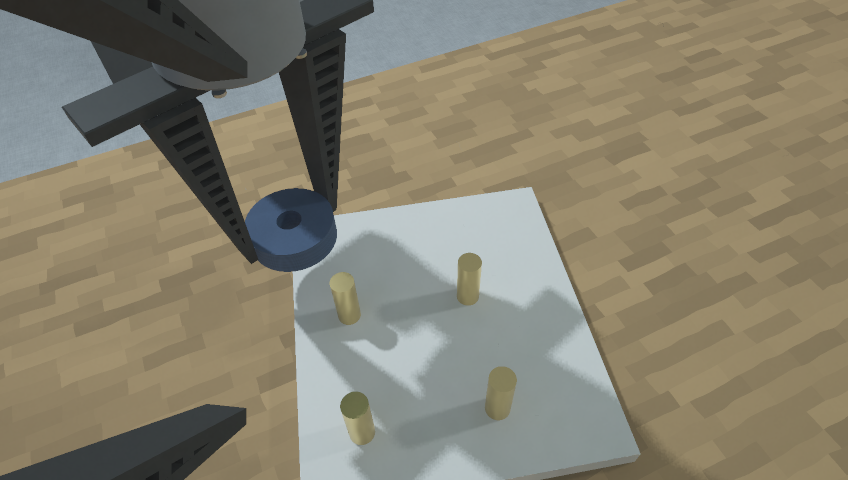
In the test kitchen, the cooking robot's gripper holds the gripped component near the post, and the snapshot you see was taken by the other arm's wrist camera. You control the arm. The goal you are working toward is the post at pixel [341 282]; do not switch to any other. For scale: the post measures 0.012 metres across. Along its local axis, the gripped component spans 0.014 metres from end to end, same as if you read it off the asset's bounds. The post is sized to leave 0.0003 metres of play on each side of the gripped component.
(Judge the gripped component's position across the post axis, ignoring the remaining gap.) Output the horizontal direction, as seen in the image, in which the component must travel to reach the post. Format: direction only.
right
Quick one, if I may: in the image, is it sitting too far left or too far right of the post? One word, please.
left
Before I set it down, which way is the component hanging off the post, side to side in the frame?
Left
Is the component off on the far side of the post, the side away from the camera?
Yes
